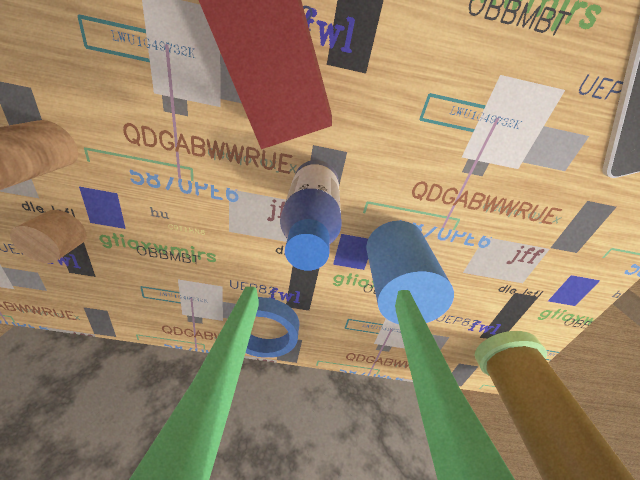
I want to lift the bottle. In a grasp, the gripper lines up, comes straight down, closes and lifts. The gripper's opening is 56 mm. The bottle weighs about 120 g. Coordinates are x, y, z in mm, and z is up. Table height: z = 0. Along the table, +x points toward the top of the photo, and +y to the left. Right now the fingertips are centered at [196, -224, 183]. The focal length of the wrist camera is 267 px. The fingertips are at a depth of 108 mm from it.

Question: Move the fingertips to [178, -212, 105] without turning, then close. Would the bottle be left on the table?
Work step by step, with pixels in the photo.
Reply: Open fingertips: [269, 233] and [350, 235]
Their height above the table: 105 mm
Way in: clear.
The fingers overlap it by 21 mm from their tips.
Width at the pads: 27 mm
Once gripped, the pads press on it head-on.
Weight: about 120 g
Center of mass: [313, 204], 1 mm horizontally from the middle of where it's gripped
The pads can hold that.
Answer: No

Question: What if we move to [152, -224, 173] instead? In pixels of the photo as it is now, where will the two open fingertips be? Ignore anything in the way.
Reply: [272, 344] and [379, 347]

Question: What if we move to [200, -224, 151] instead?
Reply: [271, 245] and [384, 247]
